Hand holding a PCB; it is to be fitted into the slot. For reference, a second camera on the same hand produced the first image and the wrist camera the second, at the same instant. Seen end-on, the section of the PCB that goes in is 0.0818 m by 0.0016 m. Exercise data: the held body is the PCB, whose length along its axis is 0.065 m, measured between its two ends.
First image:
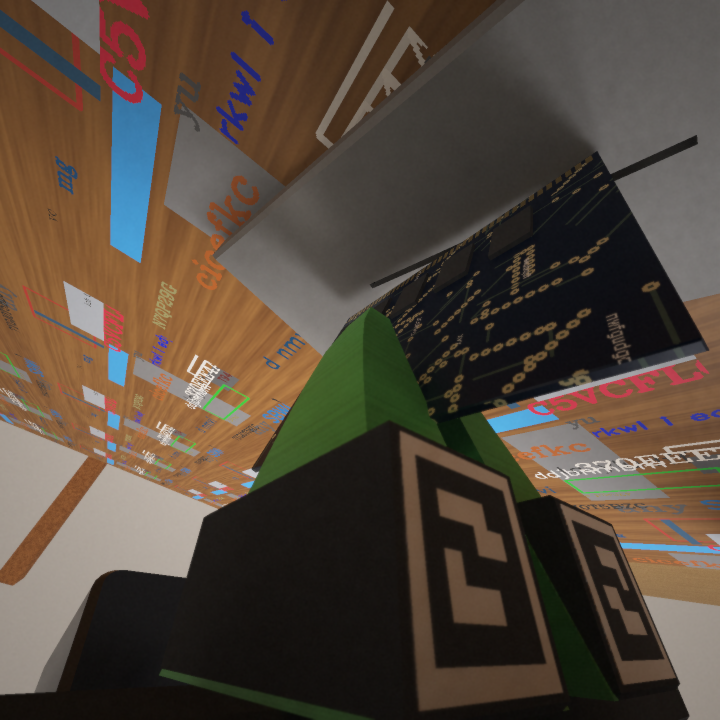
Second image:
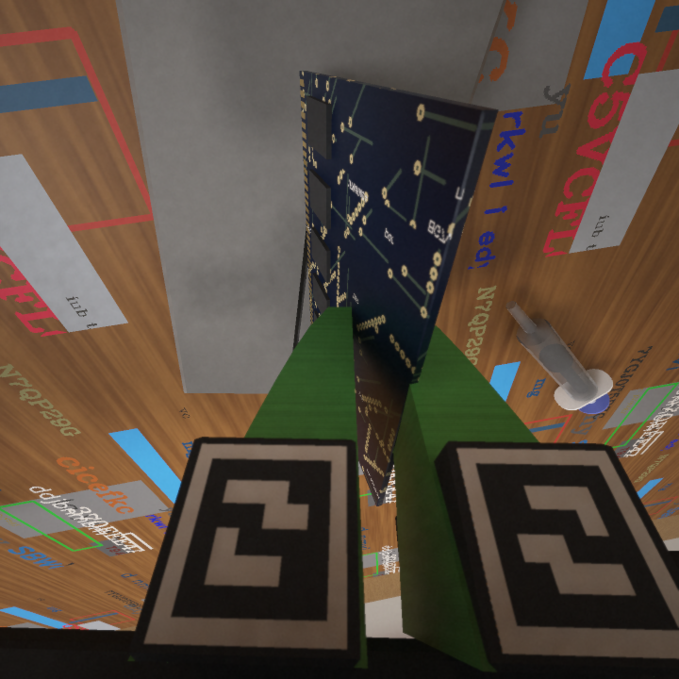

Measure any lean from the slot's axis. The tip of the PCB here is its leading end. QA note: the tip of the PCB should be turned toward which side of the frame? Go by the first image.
Left

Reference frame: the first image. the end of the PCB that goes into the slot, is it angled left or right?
right

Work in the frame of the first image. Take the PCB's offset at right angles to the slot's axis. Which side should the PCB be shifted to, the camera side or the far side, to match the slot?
The camera side, 7.4 mm.

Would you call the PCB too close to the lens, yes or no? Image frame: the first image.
No

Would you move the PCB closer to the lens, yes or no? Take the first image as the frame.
Yes

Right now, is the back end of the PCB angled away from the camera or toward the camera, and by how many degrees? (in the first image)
Toward the camera, 9.7 degrees

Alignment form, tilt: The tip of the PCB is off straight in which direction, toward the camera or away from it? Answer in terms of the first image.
The tip is off straight by 9.7° away from the camera.

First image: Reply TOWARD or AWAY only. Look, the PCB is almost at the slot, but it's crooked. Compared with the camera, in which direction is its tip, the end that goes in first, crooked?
AWAY

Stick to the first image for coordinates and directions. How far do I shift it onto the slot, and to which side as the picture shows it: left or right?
11.7 mm to the right

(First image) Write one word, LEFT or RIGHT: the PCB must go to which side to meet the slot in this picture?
RIGHT

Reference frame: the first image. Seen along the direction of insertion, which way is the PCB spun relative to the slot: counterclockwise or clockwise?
It's spun counterclockwise.

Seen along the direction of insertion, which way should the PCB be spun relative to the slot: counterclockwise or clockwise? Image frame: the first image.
It should be spun clockwise.
